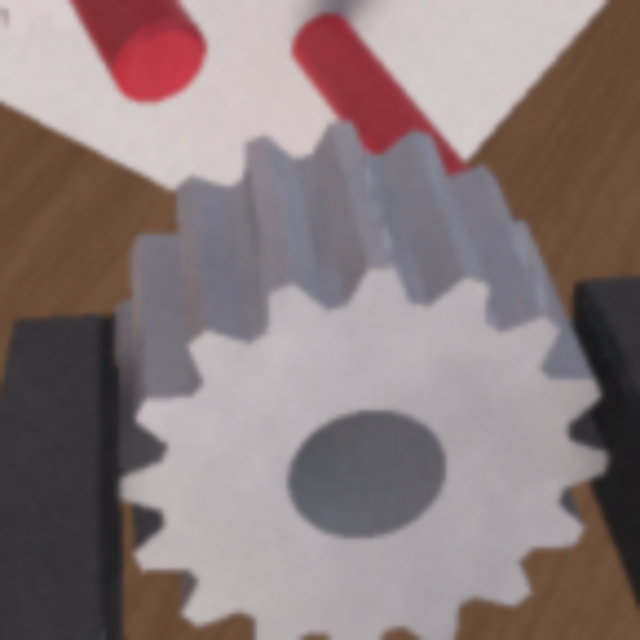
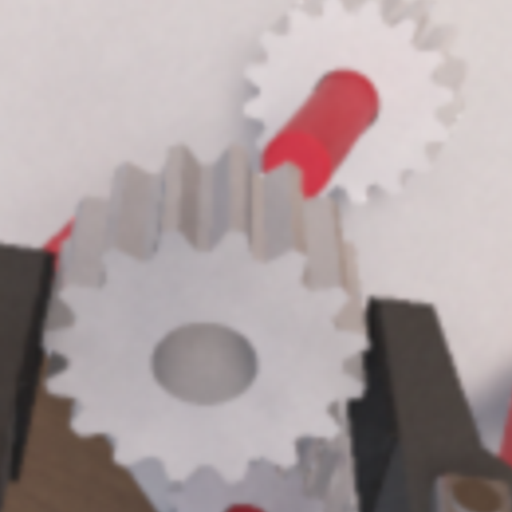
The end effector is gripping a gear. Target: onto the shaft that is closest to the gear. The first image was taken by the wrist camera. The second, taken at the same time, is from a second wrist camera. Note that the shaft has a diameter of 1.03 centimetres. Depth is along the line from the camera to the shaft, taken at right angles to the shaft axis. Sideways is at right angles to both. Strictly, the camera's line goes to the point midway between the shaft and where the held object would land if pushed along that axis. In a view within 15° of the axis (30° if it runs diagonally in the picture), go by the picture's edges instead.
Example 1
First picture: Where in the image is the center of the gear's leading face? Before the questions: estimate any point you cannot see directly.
[329, 304]
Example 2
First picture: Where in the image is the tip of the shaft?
[163, 66]
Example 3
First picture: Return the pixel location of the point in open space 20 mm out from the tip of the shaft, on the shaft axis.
[244, 197]
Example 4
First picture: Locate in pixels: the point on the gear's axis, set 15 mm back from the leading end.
[361, 449]
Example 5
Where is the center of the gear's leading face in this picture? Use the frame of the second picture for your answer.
[207, 270]
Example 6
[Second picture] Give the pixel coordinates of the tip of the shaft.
[294, 168]
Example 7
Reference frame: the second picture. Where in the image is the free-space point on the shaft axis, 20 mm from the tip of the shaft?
[253, 221]
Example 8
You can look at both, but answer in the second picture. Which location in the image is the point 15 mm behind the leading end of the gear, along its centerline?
[205, 351]
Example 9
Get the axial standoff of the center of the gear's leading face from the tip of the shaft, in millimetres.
34.7 mm
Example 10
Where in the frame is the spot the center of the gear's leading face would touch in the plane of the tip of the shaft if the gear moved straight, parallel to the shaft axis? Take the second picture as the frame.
[286, 171]
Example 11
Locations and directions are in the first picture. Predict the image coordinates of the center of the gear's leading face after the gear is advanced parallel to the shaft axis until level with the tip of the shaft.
[173, 57]
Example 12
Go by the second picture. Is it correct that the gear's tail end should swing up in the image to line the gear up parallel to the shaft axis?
Yes
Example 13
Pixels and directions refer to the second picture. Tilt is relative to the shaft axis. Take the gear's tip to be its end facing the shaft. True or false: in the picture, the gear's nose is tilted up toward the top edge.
True
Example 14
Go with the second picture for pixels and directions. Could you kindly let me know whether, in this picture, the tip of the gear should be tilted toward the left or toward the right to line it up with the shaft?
The tip should be tilted toward the right.
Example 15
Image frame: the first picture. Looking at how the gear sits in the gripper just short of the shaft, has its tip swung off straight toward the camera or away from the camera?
Its tip has swung 15° away from the camera.
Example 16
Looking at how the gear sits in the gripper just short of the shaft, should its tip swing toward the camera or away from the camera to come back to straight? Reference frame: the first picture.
Its tip should swing 15° toward the camera.
